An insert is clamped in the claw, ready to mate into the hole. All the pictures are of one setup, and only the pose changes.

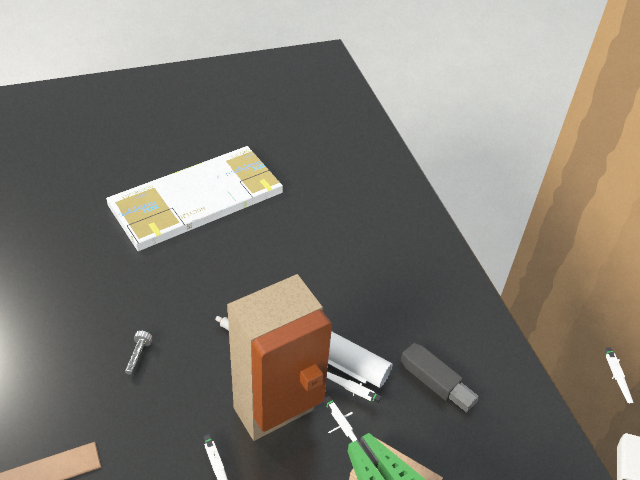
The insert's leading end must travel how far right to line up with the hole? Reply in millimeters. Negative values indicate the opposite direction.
0.0

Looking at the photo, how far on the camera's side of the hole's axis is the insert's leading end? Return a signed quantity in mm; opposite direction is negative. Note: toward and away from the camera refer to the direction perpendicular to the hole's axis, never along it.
0.0

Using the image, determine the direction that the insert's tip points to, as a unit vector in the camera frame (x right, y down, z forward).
[-0.52, -0.64, 0.56]

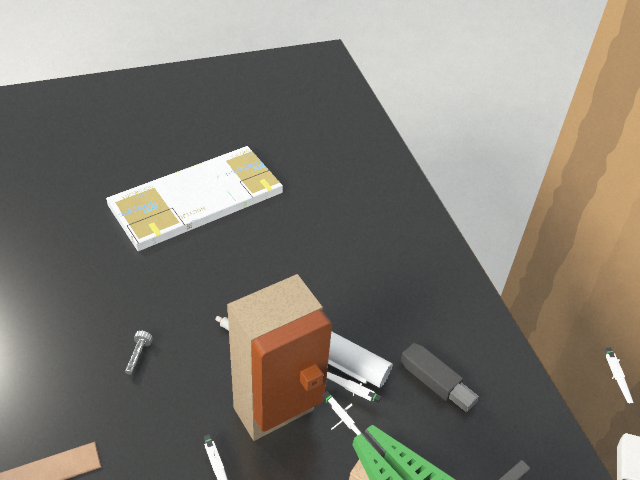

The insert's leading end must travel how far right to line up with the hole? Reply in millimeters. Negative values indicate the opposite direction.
-0.8

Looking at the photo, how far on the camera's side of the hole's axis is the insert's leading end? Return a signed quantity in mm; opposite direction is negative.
2.0

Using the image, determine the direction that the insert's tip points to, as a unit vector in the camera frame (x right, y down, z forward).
[-0.63, -0.63, 0.47]

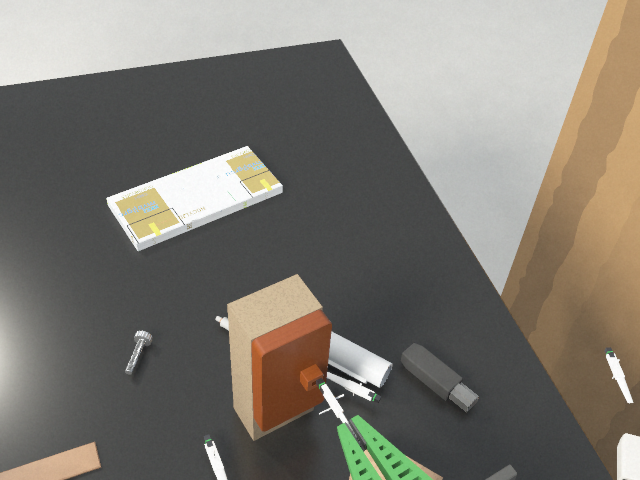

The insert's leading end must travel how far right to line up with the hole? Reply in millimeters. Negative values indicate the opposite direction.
-2.3

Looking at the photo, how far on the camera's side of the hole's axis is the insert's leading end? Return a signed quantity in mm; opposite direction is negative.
6.0

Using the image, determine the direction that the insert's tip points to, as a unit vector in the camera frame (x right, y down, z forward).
[-0.49, -0.65, 0.57]

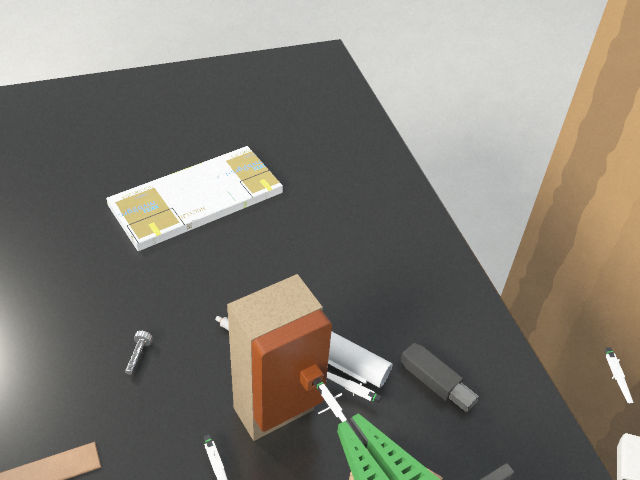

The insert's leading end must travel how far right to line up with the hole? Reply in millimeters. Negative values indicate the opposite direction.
-1.3

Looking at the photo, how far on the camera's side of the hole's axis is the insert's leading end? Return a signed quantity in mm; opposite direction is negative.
3.2

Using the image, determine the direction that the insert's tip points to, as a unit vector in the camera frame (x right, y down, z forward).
[-0.53, -0.65, 0.55]

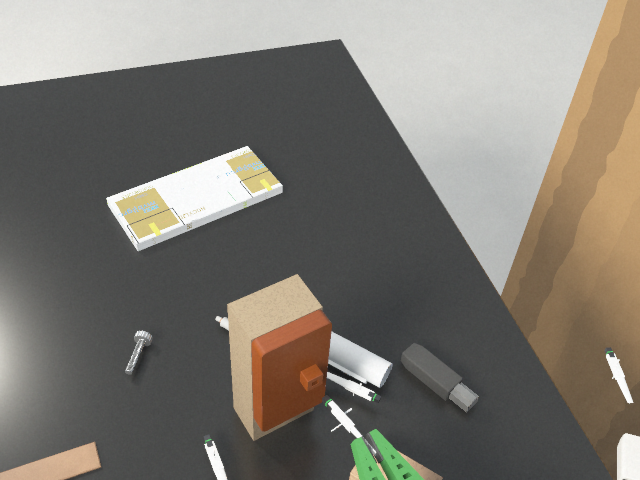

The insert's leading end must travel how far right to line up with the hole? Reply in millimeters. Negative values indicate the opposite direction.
0.7

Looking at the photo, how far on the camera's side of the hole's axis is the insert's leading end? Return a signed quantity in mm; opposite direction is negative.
0.9

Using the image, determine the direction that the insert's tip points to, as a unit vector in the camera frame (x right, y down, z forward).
[-0.63, -0.58, 0.51]

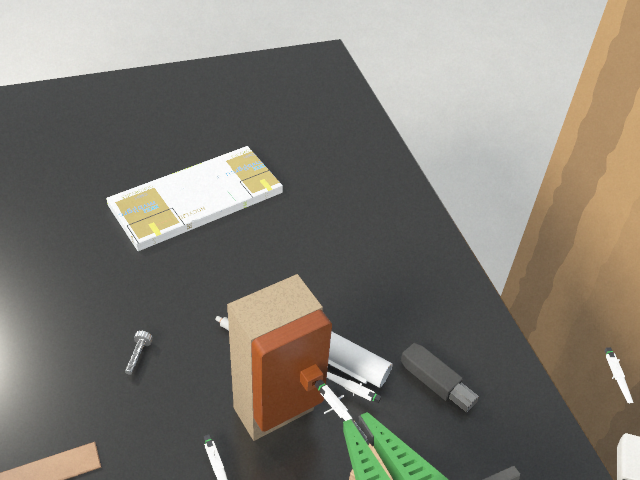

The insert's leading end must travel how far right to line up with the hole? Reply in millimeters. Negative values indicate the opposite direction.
-1.4

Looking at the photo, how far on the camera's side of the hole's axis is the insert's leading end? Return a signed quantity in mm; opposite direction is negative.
1.8

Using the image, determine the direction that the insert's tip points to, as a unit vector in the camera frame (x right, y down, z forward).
[-0.61, -0.63, 0.48]
